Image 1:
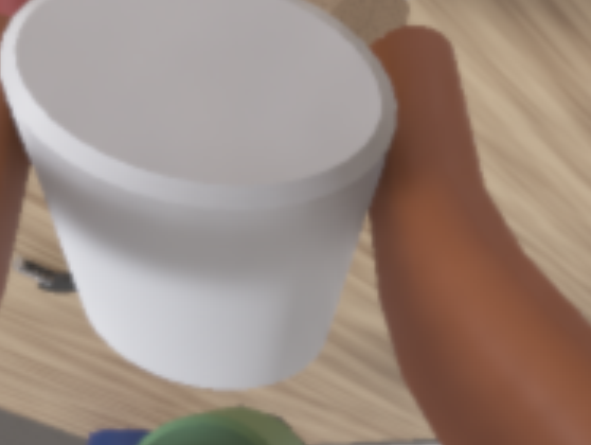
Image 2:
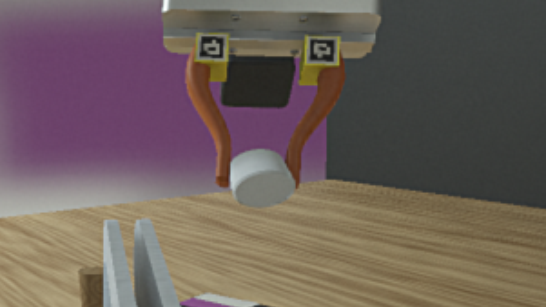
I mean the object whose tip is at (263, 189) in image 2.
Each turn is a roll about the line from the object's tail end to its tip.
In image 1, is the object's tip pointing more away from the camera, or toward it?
away
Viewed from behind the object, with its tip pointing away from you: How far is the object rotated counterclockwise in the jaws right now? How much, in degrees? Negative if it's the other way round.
-12.4
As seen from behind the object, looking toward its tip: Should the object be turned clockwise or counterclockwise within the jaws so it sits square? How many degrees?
counterclockwise, 12.4°
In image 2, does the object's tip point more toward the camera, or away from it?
toward
